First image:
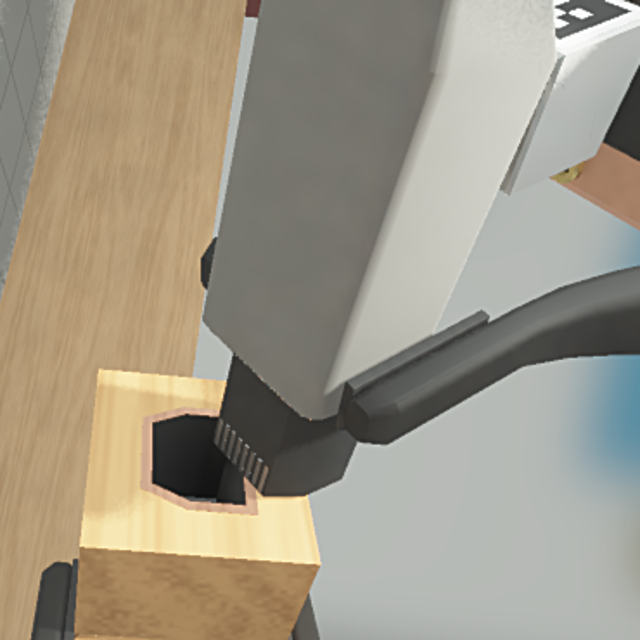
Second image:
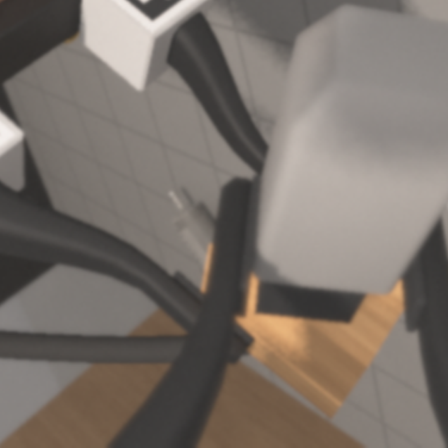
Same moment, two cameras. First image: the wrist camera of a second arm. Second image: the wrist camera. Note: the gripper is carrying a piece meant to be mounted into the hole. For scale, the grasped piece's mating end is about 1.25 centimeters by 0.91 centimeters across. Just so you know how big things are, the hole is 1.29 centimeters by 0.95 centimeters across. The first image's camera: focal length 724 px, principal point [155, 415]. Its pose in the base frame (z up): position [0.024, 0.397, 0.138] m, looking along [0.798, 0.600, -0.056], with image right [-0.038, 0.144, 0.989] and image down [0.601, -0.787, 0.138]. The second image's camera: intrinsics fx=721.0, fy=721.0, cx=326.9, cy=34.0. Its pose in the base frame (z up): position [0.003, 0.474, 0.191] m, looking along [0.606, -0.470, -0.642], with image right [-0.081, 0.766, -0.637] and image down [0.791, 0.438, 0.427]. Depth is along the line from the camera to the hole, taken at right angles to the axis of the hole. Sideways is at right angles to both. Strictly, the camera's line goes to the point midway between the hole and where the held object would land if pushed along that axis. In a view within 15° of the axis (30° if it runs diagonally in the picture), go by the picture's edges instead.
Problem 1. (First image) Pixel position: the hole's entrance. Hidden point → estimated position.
[196, 455]
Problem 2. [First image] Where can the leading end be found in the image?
[270, 456]
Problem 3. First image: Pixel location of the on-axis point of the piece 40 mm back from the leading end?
[395, 53]
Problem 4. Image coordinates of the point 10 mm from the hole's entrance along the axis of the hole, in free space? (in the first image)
[212, 383]
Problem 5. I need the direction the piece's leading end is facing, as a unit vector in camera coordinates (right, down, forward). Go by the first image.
[-0.11, 0.74, 0.67]
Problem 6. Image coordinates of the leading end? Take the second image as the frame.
[304, 285]
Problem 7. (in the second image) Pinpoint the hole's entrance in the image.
[332, 242]
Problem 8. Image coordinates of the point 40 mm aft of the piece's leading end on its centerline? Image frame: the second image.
[379, 104]
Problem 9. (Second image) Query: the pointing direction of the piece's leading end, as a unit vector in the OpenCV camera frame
[-0.20, 0.67, 0.71]
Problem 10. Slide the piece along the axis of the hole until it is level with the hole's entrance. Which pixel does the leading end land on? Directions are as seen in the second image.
[303, 286]
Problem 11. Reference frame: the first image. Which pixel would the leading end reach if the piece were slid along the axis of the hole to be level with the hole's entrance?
[269, 458]
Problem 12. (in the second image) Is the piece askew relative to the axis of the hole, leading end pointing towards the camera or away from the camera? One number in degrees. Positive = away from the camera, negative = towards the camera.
0
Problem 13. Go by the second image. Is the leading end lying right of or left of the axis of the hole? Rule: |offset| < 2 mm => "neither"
neither
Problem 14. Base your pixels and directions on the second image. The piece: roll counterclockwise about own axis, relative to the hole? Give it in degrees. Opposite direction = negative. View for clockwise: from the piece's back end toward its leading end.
33
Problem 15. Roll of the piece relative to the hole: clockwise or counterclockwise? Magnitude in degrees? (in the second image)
counterclockwise, 33 deg
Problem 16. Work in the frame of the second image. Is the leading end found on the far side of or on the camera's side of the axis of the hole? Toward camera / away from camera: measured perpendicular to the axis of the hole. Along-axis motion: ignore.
camera's side
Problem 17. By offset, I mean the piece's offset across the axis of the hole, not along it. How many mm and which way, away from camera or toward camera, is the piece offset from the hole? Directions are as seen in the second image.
7.8 mm toward the camera.
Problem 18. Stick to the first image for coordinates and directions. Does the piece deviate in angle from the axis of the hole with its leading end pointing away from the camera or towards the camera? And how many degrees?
0 deg
